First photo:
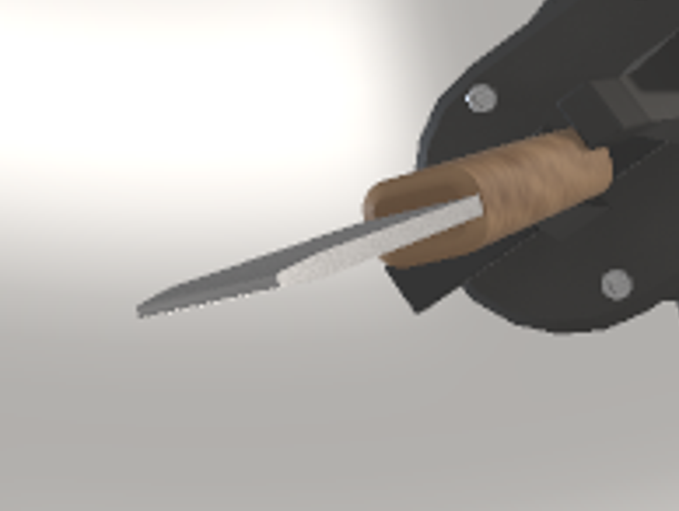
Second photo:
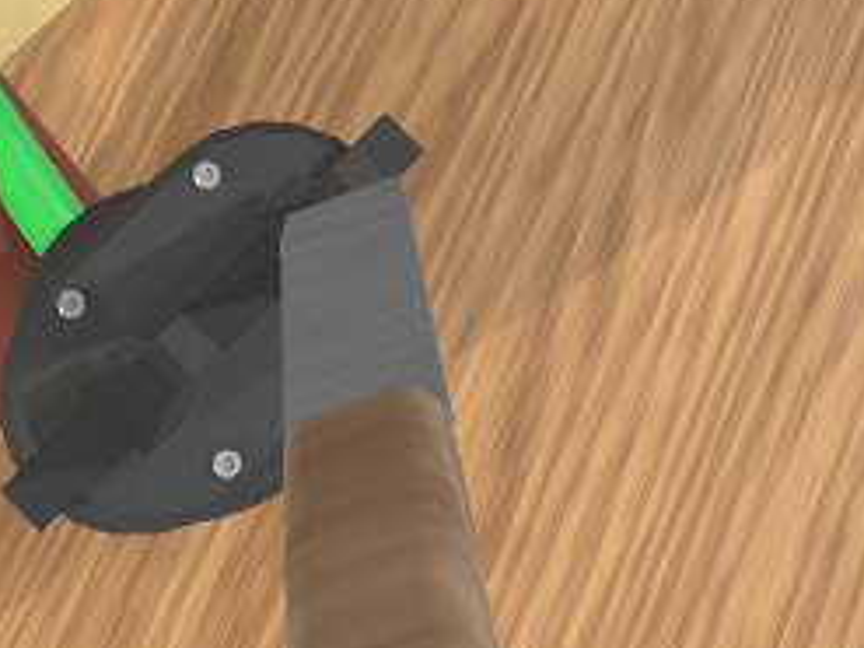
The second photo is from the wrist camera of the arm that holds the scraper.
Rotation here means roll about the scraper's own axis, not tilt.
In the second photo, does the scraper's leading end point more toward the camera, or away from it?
away
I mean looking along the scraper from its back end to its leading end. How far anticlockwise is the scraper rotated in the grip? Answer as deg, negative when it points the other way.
+21
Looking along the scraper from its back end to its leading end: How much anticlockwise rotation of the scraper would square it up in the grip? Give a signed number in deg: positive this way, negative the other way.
-21
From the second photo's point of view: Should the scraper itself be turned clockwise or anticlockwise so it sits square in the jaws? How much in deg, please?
21° clockwise
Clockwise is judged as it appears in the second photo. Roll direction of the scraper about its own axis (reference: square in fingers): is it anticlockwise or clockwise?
anticlockwise
